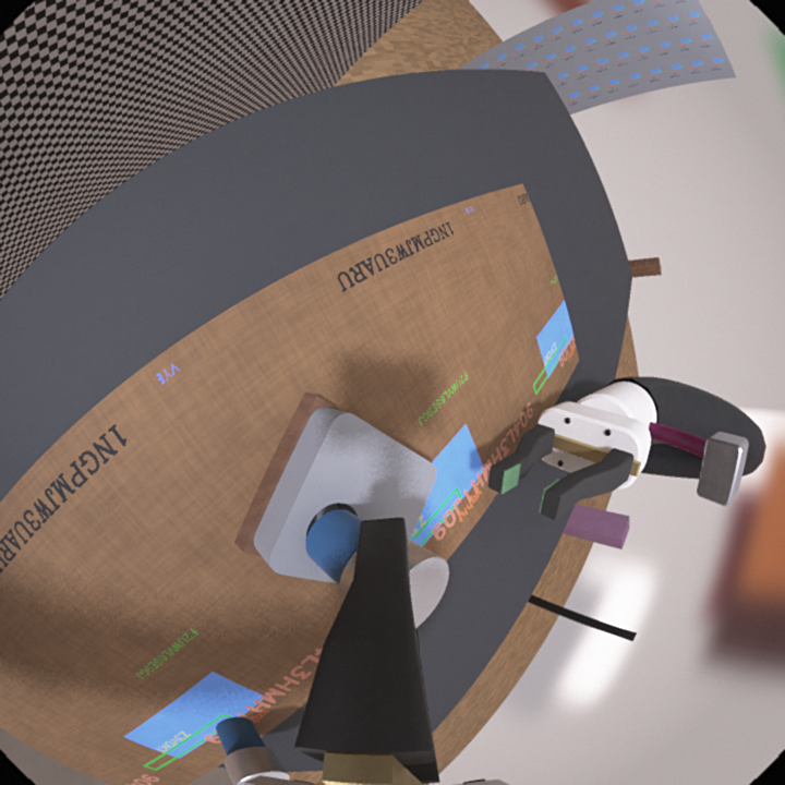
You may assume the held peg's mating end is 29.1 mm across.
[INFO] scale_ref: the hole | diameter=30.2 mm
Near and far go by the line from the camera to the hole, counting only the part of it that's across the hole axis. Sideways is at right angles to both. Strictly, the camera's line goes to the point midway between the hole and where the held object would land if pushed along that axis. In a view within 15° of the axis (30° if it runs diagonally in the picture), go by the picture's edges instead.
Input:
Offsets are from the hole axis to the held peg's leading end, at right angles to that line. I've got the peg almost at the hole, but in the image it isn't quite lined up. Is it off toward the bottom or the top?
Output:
bottom

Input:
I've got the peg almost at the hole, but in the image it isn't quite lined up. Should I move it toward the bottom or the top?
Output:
top

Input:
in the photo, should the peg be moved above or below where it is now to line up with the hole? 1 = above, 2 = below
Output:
1

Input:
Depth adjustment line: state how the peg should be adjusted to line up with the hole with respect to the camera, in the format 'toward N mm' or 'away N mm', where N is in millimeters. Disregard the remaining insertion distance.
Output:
away 3.1 mm

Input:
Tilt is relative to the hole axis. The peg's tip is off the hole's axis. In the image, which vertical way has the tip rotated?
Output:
Up

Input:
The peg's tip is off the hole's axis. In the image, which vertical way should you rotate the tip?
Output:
Down

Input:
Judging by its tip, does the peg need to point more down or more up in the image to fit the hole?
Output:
down

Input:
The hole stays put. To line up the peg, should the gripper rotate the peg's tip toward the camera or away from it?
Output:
Rotate the tip 3° away from the camera.

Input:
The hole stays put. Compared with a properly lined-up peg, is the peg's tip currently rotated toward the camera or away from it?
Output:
The tip is rotated 3° toward the camera.
